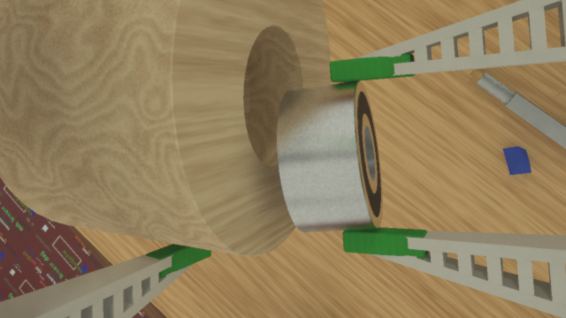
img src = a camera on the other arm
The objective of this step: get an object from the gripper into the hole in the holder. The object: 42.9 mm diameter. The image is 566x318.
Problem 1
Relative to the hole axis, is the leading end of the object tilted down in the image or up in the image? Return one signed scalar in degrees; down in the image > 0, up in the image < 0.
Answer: 8.6

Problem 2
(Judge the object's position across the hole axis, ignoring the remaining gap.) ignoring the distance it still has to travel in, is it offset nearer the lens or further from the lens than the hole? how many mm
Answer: further from the lens, 3.2 mm

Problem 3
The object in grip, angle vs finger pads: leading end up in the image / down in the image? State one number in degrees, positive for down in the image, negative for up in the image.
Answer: 3.6

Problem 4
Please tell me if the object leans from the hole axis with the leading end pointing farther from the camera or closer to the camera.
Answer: closer

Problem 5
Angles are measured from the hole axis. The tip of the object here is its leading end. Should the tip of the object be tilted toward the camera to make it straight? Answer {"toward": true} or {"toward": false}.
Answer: {"toward": false}
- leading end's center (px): (299, 159)
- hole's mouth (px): (278, 96)
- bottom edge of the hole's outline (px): (275, 166)
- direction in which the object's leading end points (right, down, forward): [-0.93, 0.14, 0.34]
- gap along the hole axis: 0.67 cm
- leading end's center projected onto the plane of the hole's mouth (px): (280, 158)
